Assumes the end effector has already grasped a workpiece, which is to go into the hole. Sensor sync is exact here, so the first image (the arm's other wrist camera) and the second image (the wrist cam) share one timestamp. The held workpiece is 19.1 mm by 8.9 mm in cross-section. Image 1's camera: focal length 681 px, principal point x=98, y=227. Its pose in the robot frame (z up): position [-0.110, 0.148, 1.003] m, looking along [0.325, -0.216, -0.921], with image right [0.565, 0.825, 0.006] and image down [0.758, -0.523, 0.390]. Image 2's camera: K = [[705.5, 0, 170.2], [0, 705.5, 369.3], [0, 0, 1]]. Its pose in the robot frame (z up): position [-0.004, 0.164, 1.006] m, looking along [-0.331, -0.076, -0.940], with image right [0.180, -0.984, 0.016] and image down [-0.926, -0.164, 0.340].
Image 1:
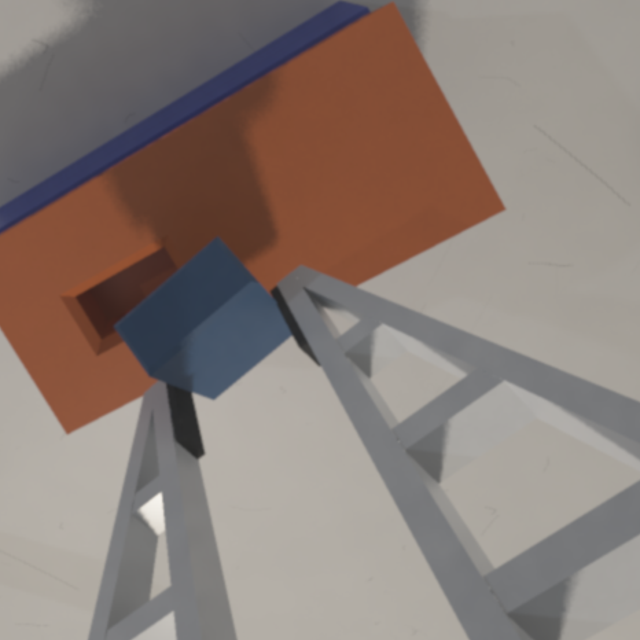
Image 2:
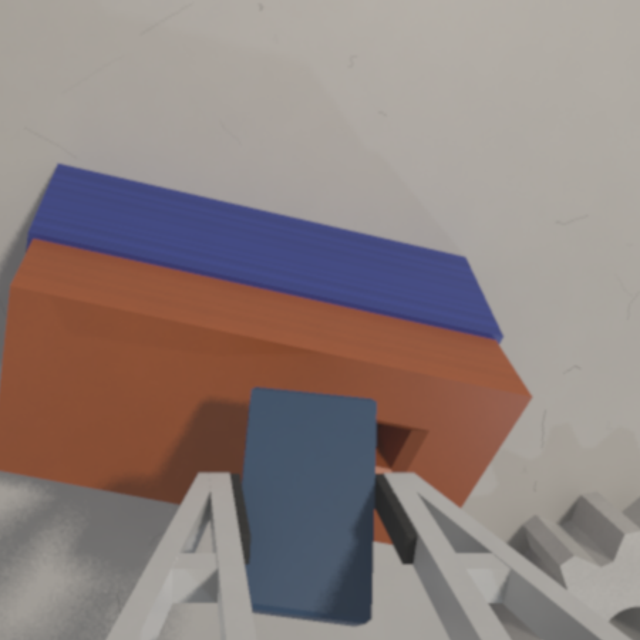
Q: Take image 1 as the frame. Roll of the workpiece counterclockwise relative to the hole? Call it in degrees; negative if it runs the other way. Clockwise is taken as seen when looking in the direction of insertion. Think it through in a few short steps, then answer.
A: Across its tip, its midline runs from x=202, y=377 to x=280, y=313
Matched to the hole, that would run from x=197, y=368 to x=286, y=322
So it's rolled about 13° counterclockwise
=> +13

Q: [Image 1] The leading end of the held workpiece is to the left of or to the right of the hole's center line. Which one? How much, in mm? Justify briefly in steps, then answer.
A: Tip at x=241, y=345, hole at x=131, y=296
Gap along the axis ≈ 9.9 mm
Pushed straight in, it lands at x=237, y=327
Its miss has a component of 106.6 px right
Scale that way ≈ 5.29 px/mm
Offset = 106.6 / 5.29 = 20.2 mm
=> right, 20.2 mm

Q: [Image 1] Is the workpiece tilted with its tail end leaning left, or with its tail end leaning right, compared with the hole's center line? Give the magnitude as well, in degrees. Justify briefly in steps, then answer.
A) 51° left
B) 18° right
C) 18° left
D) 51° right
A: Tip at x=241, y=345
30 mm back along its center line: x=189, y=309
If it were straight, that would be at x=257, y=424
The difference has a component of 70.5 px left
At about 7.53 px/mm, that's 70.5 / 7.53 = 9.4 mm
Its tail end leans asin(9.4 / 30) = 18° that way, so its tip points right
=> C

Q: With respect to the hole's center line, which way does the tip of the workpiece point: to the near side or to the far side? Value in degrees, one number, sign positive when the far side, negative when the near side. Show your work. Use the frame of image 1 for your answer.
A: Tip at x=241, y=345
30 mm back along its center line: x=189, y=309
If it were straight, that would be at x=257, y=424
The difference has a component of 97.4 px to the near side
At about 7.03 px/mm, that's 97.4 / 7.03 = 13.9 mm
Its tail end leans asin(13.9 / 30) = 28° that way, so its tip points to the far side
=> +28

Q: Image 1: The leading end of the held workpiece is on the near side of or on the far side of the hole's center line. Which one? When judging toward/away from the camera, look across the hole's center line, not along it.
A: far side

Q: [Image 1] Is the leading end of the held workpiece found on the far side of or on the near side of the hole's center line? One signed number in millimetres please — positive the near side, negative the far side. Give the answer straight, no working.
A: -5.2
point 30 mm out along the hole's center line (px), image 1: x=114, y=352
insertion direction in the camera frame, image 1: [0.13, -0.18, 0.98]
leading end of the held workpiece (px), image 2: x=310, y=400
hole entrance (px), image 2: x=351, y=446
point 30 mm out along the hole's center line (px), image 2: x=385, y=576
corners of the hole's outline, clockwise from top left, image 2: x=308, y=415, x=414, y=436, x=392, y=476, x=290, y=456
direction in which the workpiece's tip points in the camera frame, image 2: [0.13, -0.92, 0.37]
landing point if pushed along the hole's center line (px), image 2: x=303, y=366
